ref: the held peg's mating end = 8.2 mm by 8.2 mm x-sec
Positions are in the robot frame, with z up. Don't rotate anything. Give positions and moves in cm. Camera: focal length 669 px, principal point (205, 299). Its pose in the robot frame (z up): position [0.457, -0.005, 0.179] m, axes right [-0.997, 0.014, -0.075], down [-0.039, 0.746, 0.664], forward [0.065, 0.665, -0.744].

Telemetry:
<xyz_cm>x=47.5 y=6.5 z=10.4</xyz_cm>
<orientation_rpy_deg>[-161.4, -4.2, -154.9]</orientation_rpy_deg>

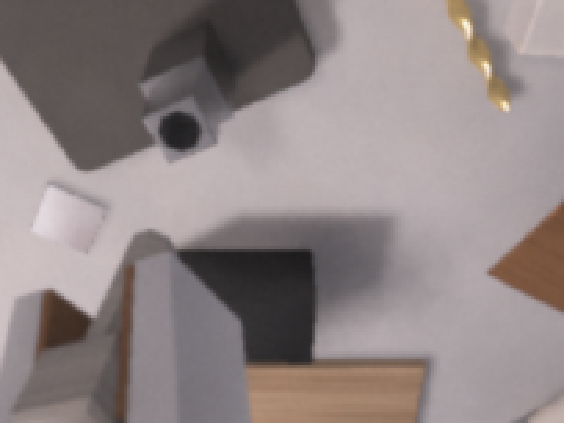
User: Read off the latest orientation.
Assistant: [-161.4, -4.2, -154.9]
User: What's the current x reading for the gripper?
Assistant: 47.5 cm
